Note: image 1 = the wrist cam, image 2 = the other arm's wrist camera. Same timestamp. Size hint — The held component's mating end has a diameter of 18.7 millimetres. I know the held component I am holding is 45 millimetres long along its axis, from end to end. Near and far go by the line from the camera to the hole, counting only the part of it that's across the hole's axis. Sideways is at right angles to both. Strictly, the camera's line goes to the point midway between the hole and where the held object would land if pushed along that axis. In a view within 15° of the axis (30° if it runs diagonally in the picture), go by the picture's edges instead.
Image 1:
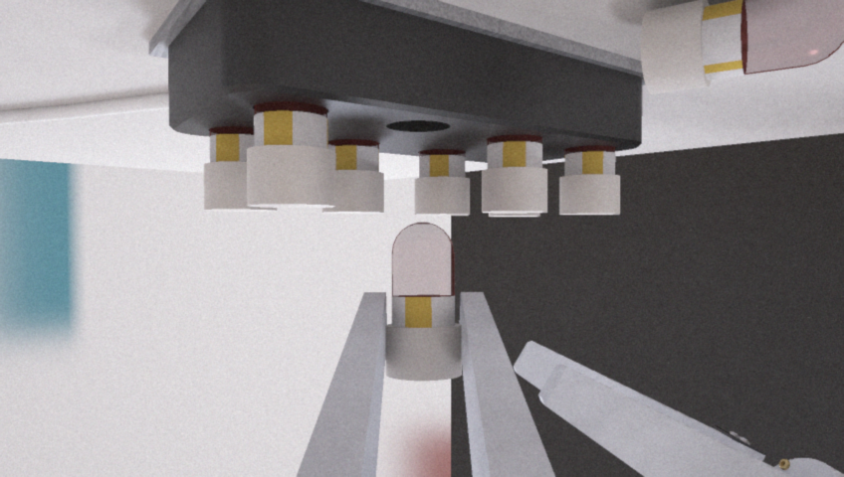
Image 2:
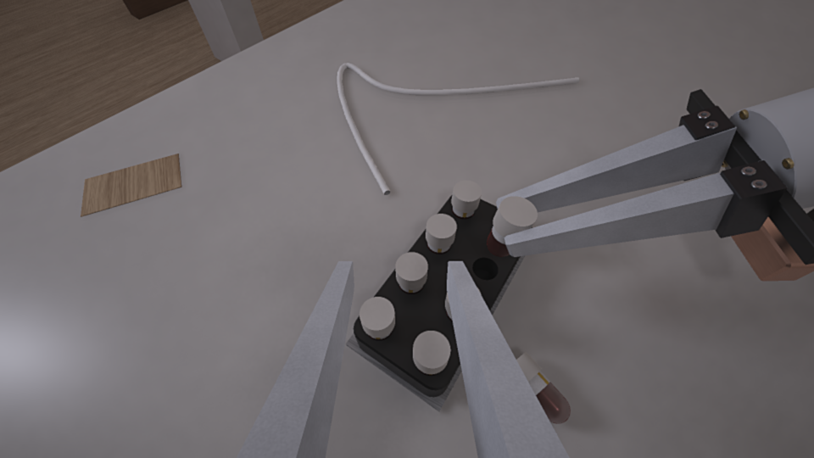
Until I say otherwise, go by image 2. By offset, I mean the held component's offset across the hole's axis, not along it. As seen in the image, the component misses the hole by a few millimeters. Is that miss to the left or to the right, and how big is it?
To the right, 3.1 mm
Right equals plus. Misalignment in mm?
3.1 mm
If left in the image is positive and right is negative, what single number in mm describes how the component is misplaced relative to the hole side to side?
-3.1 mm
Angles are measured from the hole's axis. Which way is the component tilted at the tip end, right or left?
Left
